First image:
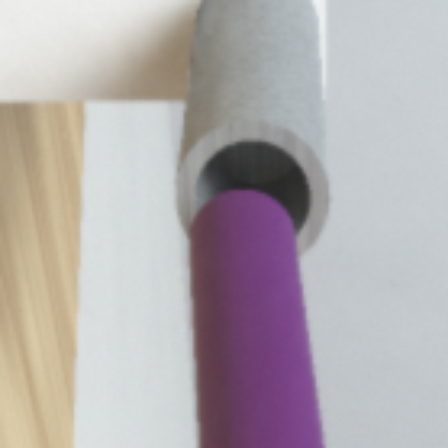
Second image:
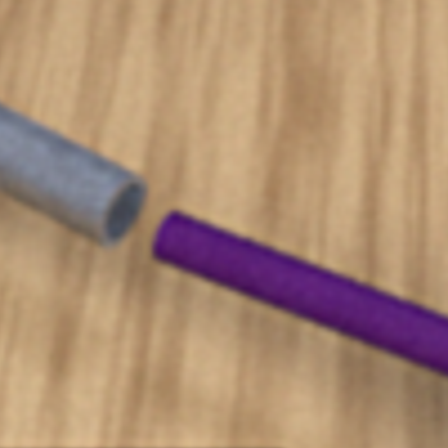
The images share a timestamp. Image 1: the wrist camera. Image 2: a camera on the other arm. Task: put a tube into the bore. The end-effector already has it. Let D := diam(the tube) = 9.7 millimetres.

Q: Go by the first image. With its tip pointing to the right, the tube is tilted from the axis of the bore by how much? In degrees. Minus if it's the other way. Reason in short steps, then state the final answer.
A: Tip at (241, 241)
30 mm back along its center line: (257, 407)
If it were straight, that would be at (236, 376)
The difference has a component of 22.4 px to the right
At about 12.71 px/mm, that's 22.4 / 12.71 = 1.8 mm
Its rear end leans asin(1.8 / 30) = 3° that way, so its tip points to the left
=> -3

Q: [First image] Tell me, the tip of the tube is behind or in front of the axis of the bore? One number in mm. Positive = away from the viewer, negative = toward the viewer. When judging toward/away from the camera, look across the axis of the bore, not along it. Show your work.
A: The first image: tip at (241, 241), bore at (252, 198)
The second image: tip at (166, 235), bore at (123, 212)
Let g be the gap along the axis, d the offset away from the first image's camera, and s the offset to the right in the first image
s ≈ -0.8 mm
In the first image it looks 3.7 mm out along the axis: 0.32 g + 0.95 d + 0.01 s = 3.7
In the second image it looks 8.7 mm out along the axis: 0.9 g + 0.32 d - 0.3 s = 8.7
Solving: g = 9.1 mm, d = 0.8 mm
=> 0.8

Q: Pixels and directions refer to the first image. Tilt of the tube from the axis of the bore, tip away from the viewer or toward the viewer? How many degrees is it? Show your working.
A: If it were straight, the tube would be seen about 20° from end-on
It's seen about 25° from end-on
Its rear end leans 25 - 20 = 5° away from the viewer, so its tip points toward the viewer
=> 5° toward
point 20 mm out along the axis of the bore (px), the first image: (250, 277)
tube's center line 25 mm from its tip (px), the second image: (289, 284)
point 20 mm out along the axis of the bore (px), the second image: (214, 260)
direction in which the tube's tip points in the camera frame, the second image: [-0.85, -0.39, 0.35]
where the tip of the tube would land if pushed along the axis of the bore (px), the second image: (125, 213)
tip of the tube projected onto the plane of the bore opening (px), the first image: (243, 206)

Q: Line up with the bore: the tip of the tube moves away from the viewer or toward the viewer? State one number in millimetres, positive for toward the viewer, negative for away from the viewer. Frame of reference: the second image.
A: 1.1

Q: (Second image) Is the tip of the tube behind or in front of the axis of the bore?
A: behind

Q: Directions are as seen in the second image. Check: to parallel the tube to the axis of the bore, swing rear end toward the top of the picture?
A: no

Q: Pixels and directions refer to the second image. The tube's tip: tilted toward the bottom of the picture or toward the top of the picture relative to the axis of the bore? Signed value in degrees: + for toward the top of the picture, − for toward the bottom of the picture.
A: -6
